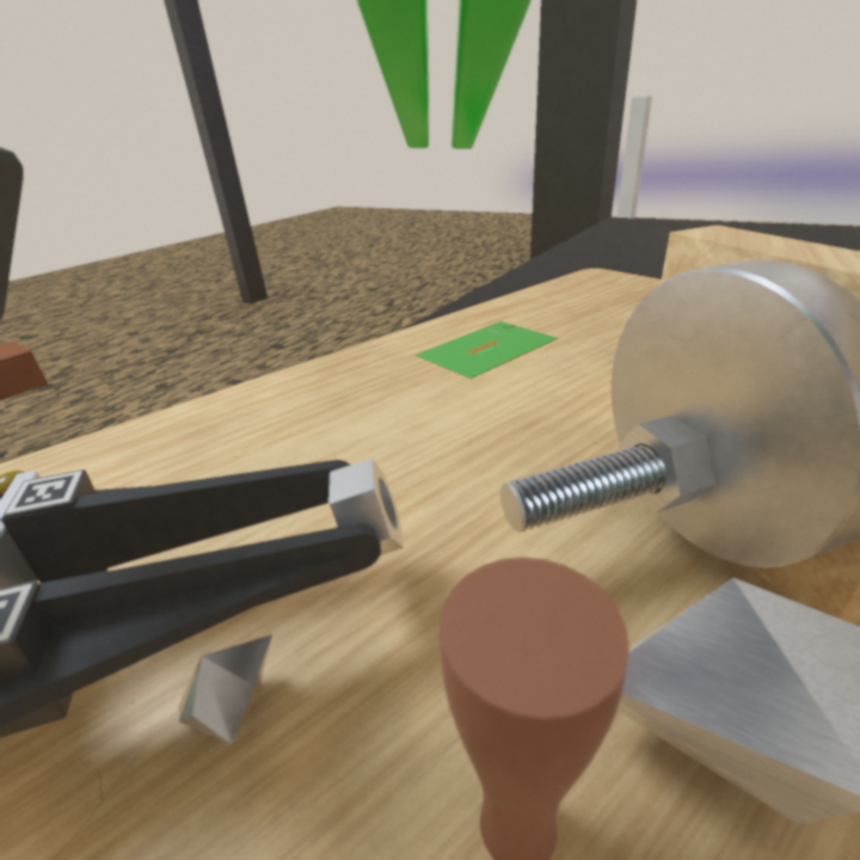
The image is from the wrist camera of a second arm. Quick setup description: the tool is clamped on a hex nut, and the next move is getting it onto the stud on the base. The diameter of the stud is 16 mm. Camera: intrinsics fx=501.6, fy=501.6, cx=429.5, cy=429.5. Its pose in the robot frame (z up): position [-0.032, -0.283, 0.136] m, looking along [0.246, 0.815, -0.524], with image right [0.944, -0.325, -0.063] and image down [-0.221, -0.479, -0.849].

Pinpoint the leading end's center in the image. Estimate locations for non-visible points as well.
(388, 503)

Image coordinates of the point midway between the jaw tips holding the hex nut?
(365, 506)

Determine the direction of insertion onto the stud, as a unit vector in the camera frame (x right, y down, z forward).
[0.94, -0.22, 0.25]

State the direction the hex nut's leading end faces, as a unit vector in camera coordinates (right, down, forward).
[0.95, -0.32, -0.05]

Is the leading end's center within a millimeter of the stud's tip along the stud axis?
No

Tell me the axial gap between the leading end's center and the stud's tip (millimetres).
34

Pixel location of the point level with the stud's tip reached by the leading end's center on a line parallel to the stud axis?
(488, 476)

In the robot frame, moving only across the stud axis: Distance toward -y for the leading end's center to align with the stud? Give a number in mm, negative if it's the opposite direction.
+15

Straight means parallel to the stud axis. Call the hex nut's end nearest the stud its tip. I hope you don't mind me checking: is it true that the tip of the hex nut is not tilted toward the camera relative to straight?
No

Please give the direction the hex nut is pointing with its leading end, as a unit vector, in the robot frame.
[0.95, -0.20, 0.24]

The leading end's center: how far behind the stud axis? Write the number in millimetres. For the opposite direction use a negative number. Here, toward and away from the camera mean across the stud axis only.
+11

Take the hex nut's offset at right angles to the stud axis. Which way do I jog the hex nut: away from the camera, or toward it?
toward

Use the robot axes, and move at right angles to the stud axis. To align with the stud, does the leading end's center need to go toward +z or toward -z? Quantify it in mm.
1 mm -z

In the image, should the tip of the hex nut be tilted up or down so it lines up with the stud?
down

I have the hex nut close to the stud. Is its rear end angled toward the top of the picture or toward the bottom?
Bottom

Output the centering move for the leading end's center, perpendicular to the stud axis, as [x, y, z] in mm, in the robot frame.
[0.0, -15.5, -1.0]

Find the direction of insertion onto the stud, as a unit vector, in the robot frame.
[1.00, 0.00, 0.00]
